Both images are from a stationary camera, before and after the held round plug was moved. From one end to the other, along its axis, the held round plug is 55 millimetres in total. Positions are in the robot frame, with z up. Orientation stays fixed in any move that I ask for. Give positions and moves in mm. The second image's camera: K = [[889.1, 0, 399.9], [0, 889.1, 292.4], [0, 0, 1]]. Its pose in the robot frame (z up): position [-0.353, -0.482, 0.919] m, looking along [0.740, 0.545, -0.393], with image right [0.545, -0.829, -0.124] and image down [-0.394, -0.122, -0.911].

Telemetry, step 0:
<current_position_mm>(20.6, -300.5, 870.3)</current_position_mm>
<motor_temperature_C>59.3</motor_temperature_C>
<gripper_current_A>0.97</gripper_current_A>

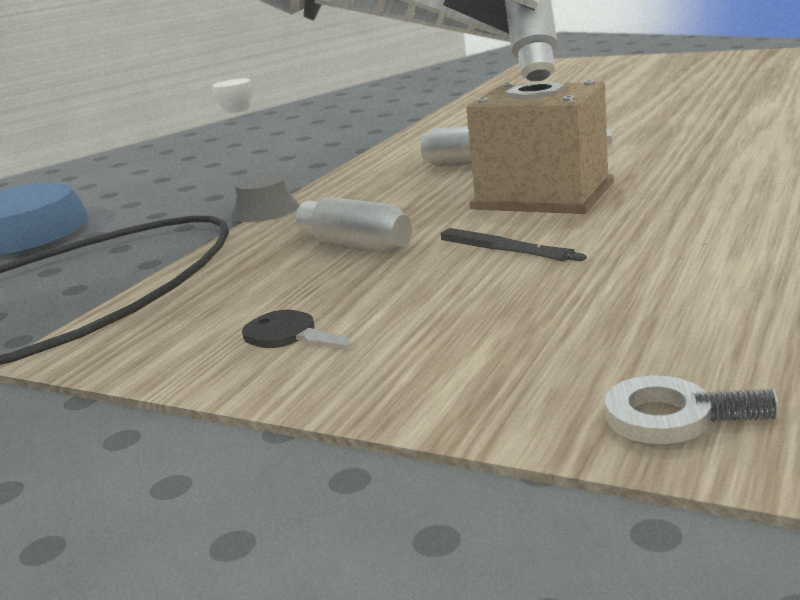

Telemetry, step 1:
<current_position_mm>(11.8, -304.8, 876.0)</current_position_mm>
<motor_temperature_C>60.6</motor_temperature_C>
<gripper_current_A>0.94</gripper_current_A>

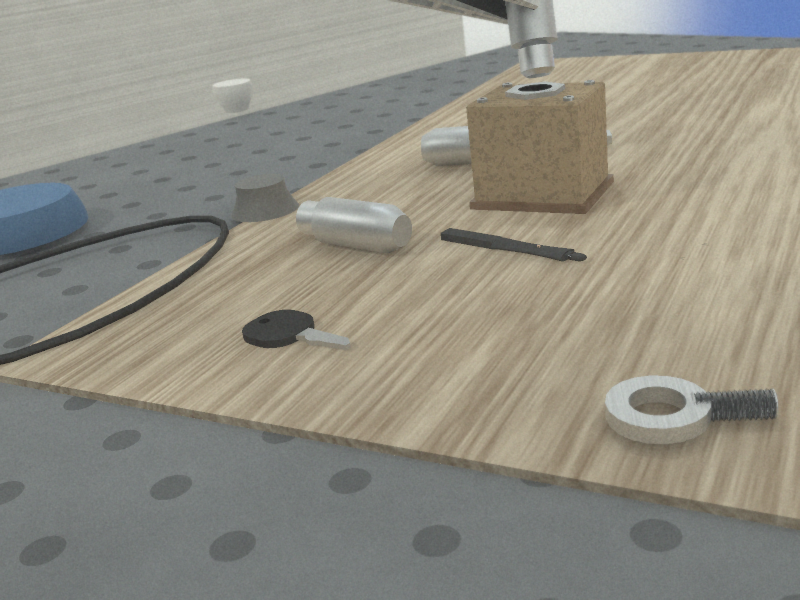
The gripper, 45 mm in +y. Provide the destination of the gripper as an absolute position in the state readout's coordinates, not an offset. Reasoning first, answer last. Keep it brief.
Now at (11.8, -304.8, 876.0)
Move by (0.0, 45.0, 0.0)
x: 11.8 + 0.0 = 11.8
y: -304.8 + 45.0 = -259.8
z: 876.0 + 0.0 = 876.0
Final answer: (11.8, -259.8, 876.0)
